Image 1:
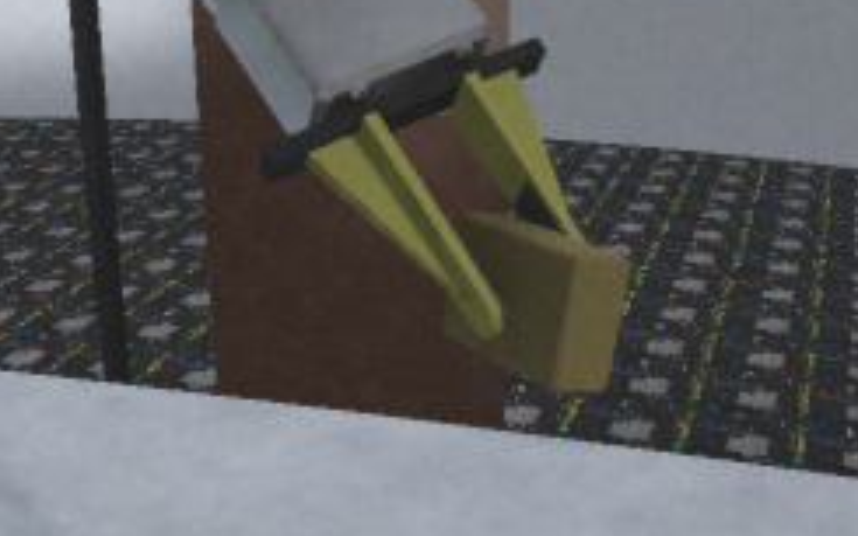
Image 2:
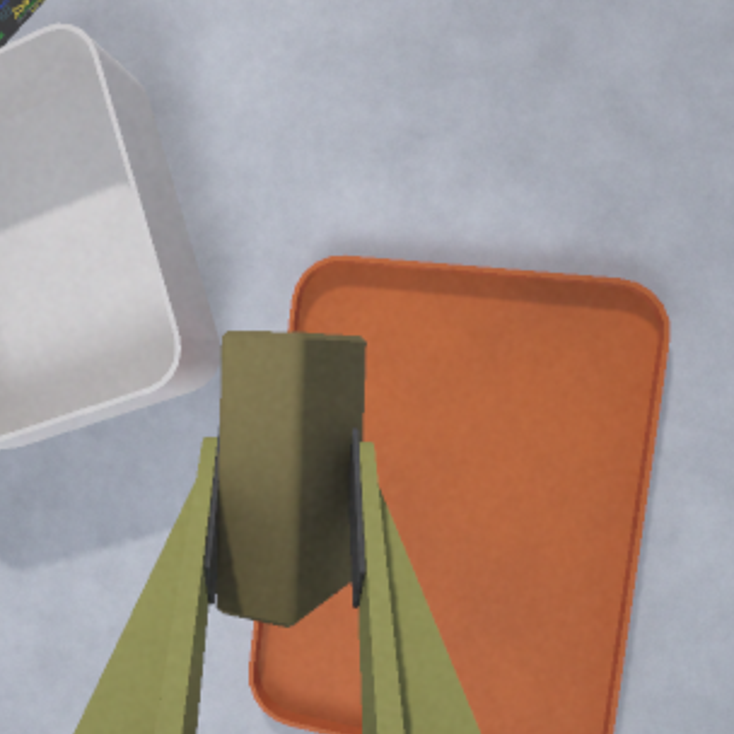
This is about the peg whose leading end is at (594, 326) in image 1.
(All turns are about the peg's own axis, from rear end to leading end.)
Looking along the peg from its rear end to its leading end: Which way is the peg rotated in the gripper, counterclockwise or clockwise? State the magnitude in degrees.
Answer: 26° counterclockwise

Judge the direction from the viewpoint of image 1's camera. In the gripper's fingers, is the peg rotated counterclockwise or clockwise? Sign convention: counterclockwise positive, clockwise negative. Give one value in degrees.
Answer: -26

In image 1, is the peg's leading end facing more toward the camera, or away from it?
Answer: Toward
